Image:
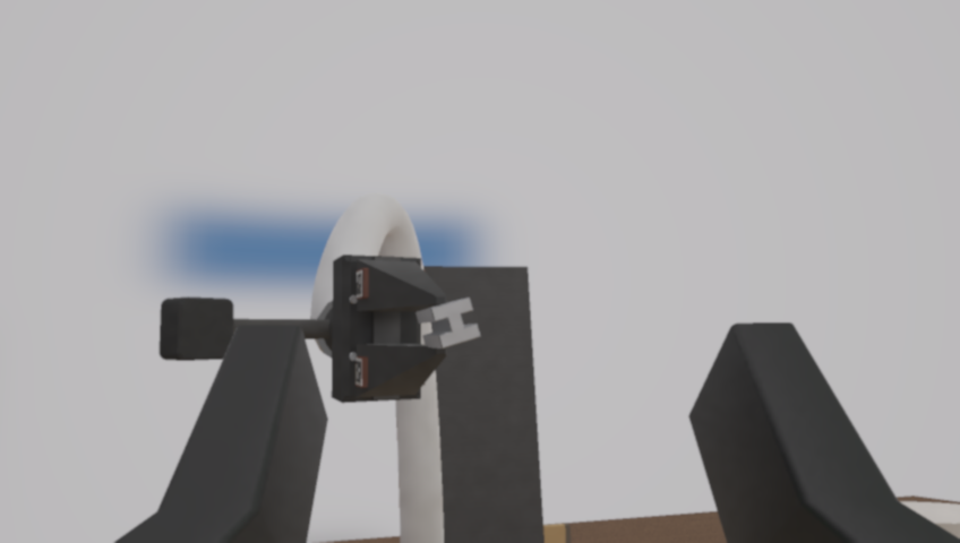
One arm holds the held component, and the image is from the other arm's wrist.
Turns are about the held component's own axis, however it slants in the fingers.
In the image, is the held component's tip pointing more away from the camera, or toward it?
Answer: Toward
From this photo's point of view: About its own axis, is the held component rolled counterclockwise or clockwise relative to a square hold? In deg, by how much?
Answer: Counterclockwise, 16.2 degrees
